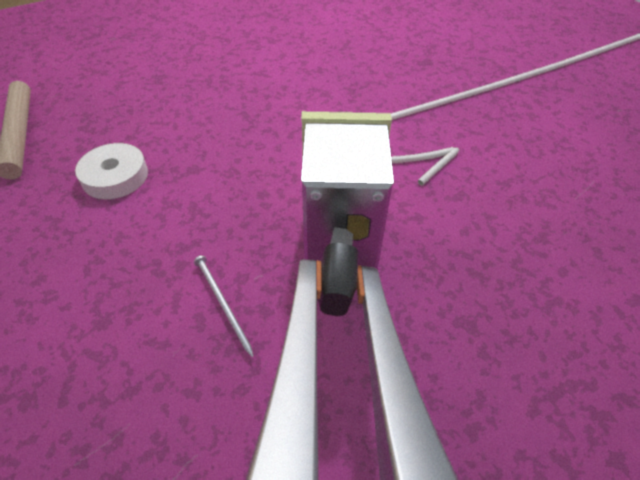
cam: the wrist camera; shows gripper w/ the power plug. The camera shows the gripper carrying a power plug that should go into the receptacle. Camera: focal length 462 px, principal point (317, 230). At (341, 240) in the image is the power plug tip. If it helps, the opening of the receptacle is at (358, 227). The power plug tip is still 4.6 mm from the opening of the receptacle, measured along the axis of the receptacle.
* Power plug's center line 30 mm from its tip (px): (335, 299)
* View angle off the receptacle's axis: 49 degrees
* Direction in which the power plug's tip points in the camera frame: [0.10, -0.74, 0.67]
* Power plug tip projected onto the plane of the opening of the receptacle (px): (341, 231)
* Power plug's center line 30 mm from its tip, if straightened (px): (341, 300)
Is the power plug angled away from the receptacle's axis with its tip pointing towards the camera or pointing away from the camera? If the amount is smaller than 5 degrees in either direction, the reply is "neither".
neither
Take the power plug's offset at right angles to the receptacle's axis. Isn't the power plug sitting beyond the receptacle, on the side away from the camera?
Yes
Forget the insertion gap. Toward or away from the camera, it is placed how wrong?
Too far away from the camera
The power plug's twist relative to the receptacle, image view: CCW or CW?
CW
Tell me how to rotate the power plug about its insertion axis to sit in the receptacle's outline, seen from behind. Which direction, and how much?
Counterclockwise, 8 degrees
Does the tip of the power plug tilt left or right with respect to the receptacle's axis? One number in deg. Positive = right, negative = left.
4
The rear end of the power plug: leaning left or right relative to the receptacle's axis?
Left
